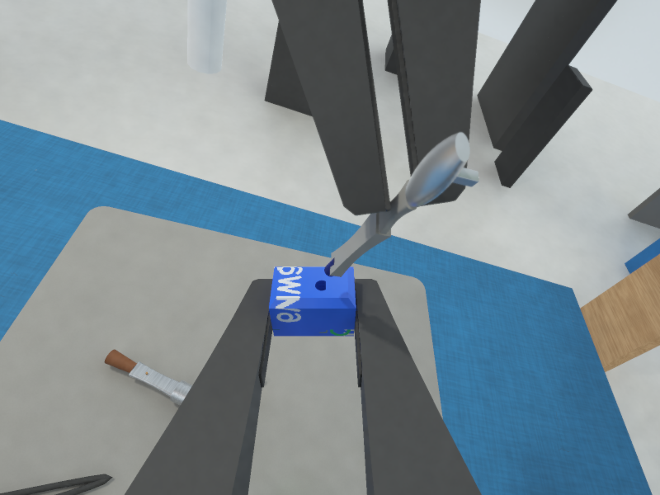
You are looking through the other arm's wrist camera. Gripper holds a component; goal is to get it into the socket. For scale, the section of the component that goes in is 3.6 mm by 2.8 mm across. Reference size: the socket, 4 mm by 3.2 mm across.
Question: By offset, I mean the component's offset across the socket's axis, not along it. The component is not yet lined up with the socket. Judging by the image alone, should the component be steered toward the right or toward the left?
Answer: Toward the left

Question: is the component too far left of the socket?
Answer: no

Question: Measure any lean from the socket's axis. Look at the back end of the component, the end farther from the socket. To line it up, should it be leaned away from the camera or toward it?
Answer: Away

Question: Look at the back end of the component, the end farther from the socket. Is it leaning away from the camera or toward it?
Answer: Toward it

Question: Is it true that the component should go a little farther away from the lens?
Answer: Yes

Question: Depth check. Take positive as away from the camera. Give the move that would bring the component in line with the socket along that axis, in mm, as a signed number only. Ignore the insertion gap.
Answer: +2

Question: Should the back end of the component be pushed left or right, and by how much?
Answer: Left, 17°
